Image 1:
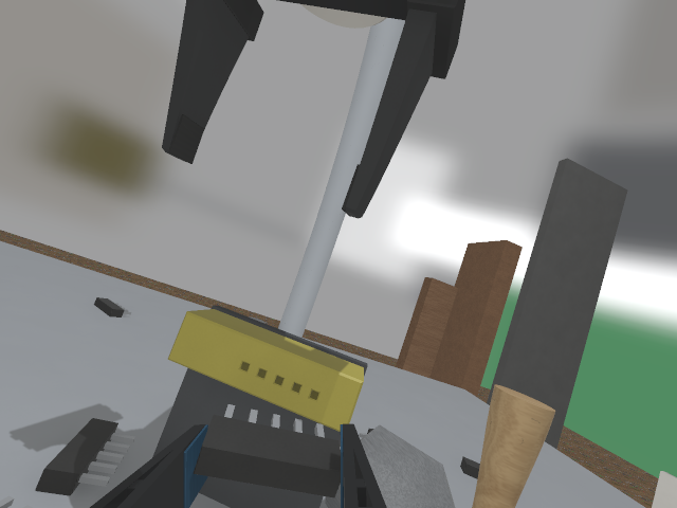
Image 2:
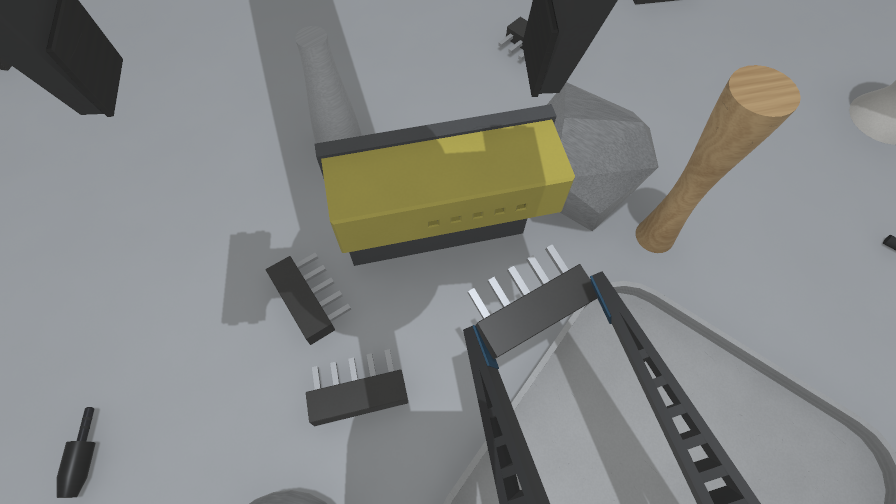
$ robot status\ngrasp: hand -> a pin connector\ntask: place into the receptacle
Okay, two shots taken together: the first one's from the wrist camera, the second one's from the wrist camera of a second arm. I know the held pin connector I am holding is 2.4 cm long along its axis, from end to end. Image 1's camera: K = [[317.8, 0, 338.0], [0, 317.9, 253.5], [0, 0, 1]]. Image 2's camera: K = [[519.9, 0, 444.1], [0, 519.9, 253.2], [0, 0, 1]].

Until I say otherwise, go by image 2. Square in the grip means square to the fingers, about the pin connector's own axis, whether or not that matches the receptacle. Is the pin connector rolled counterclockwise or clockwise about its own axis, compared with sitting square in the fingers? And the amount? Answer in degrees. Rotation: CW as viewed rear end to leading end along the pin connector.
clockwise, 19.5°

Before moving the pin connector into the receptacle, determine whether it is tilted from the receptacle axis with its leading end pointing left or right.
left

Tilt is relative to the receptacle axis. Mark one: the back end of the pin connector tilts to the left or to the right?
right

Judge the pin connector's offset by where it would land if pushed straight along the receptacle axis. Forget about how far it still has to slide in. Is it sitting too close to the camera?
No

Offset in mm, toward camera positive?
-6.7 mm

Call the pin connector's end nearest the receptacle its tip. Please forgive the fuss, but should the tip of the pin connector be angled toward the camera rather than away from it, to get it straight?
No

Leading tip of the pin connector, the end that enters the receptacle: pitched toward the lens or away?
Toward the lens

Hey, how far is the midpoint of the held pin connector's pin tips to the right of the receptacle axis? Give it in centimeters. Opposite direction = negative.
0.55

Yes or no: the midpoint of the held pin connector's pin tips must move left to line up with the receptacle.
yes

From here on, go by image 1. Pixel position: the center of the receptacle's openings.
(278, 380)

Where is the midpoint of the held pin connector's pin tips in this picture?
(275, 417)

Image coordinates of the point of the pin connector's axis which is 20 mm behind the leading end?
(272, 462)

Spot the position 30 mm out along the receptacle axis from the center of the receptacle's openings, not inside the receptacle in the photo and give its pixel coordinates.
(254, 405)

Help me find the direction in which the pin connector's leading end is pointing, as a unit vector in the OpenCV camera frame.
[-0.14, -0.16, 0.98]

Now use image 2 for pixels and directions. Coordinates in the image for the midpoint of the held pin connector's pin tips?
(510, 268)

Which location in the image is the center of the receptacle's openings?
(478, 215)

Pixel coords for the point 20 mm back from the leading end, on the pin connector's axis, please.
(541, 318)

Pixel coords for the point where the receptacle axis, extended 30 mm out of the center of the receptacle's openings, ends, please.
(500, 292)

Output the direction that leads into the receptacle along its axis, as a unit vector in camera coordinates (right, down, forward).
[-0.21, -0.87, 0.44]

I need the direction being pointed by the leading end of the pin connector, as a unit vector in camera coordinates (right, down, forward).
[-0.50, -0.84, 0.21]

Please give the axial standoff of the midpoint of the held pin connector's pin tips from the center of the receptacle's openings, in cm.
2.00 cm

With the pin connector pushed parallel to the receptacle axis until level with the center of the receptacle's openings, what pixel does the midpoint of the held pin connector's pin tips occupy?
(495, 219)

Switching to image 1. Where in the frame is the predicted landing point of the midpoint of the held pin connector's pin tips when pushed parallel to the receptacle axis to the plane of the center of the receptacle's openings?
(289, 399)

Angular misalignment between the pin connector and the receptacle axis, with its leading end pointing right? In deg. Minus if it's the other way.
-12.8

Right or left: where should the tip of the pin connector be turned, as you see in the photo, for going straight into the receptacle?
right
